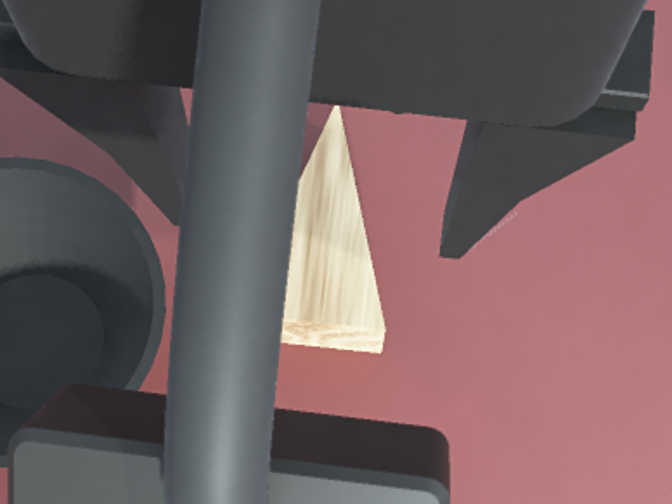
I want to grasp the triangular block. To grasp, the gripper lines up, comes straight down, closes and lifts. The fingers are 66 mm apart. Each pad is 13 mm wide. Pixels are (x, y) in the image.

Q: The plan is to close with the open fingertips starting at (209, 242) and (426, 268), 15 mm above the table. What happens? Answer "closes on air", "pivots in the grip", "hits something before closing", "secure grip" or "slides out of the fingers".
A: secure grip
